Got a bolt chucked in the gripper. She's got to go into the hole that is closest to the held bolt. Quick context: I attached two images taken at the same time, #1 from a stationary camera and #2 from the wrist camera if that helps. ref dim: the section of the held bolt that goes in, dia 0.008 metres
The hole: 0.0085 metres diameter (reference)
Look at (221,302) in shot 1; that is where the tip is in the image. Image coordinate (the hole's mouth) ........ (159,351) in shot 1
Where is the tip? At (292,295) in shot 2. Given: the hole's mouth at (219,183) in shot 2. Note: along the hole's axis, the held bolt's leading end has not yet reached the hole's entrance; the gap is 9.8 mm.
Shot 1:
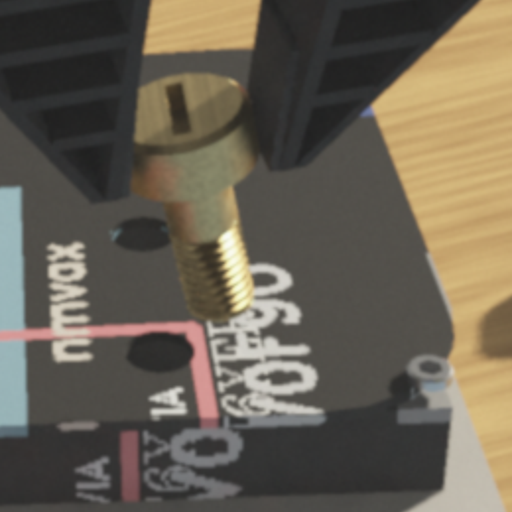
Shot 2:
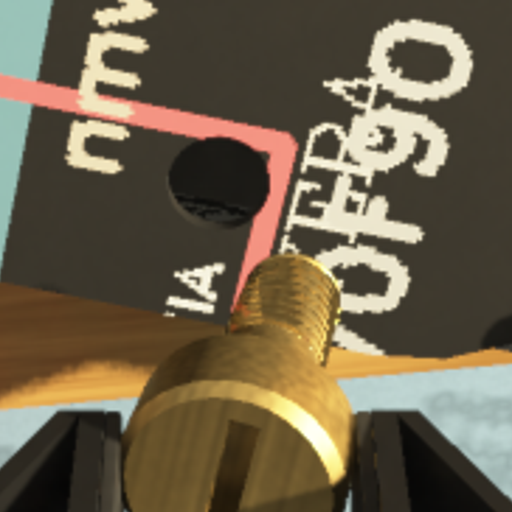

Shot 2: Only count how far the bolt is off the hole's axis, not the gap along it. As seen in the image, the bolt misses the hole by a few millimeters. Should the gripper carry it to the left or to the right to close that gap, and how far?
To the left, 5.6 mm

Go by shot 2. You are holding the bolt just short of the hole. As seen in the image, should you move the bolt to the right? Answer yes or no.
No

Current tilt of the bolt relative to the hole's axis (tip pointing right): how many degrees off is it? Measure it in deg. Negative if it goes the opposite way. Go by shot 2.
11

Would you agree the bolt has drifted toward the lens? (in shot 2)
No

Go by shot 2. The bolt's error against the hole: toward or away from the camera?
Away
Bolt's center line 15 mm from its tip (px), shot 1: (198,199)
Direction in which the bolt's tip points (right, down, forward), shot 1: [0.30, 0.78, 0.54]
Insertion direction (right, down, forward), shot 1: [0.11, 0.83, 0.54]
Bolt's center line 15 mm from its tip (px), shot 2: (260,392)
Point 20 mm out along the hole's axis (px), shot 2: (217,295)
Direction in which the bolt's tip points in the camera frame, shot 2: [0.19, -0.36, 0.91]
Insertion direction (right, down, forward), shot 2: [0.00, -0.36, 0.93]
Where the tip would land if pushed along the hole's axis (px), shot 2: (288,241)
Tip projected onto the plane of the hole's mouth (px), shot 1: (220,368)

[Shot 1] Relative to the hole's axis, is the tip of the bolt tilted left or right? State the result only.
Right

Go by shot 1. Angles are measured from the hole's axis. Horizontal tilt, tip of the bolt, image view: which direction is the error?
Right
